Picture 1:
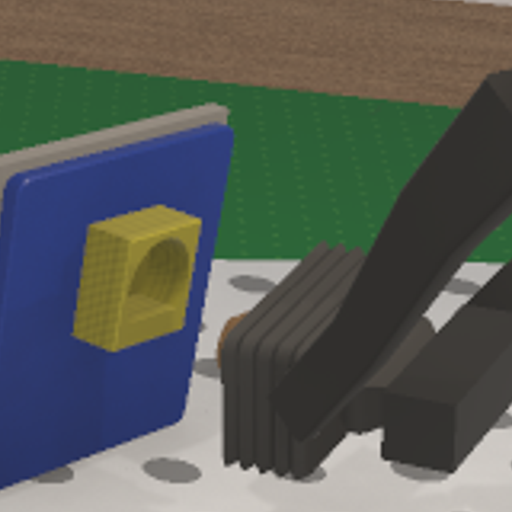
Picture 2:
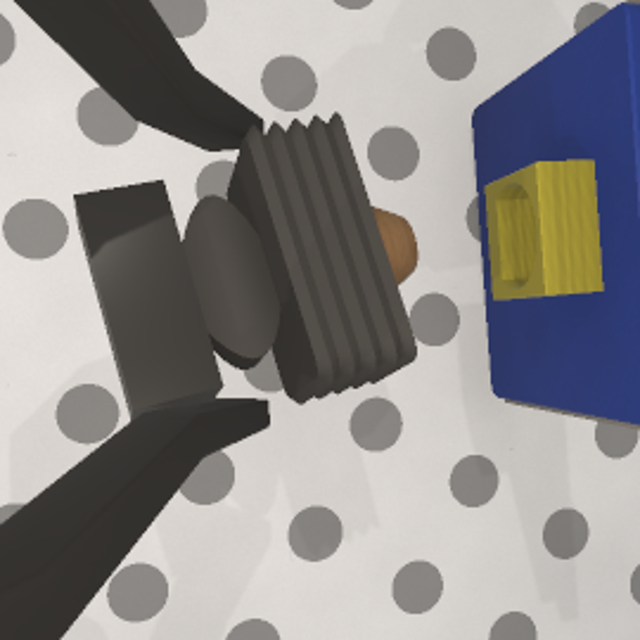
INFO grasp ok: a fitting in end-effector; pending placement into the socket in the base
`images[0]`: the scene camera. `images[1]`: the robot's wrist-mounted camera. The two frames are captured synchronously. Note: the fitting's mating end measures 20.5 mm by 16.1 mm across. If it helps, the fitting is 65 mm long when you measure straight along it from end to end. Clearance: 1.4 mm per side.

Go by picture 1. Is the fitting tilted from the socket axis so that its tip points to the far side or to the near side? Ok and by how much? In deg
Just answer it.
6° to the near side

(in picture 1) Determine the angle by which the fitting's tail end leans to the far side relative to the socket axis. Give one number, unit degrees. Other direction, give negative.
6

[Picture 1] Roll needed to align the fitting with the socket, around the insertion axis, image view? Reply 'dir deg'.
cw 13

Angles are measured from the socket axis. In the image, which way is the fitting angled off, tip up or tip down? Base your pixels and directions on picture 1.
Tip down

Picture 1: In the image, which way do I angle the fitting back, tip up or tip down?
Tip up

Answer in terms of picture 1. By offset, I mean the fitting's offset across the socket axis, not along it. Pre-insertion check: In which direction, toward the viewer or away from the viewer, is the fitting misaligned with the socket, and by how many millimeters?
Away from the viewer, 3 mm

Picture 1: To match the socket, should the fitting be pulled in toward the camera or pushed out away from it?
Pulled in
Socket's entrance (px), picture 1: (158, 286)
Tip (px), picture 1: (229, 344)
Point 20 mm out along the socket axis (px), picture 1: (225, 311)
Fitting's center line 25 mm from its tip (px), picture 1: (327, 362)
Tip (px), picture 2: (404, 244)
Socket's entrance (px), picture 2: (512, 236)
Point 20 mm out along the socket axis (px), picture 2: (427, 240)
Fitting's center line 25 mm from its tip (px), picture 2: (298, 268)
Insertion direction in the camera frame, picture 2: [0.96, -0.08, 0.26]
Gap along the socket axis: 23 mm
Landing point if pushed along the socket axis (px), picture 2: (499, 239)
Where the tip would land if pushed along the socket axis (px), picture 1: (153, 314)

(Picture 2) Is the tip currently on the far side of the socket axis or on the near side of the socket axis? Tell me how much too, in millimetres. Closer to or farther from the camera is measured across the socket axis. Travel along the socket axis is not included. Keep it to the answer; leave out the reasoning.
7 mm to the far side

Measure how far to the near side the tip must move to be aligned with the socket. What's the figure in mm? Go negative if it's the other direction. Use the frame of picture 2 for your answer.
7
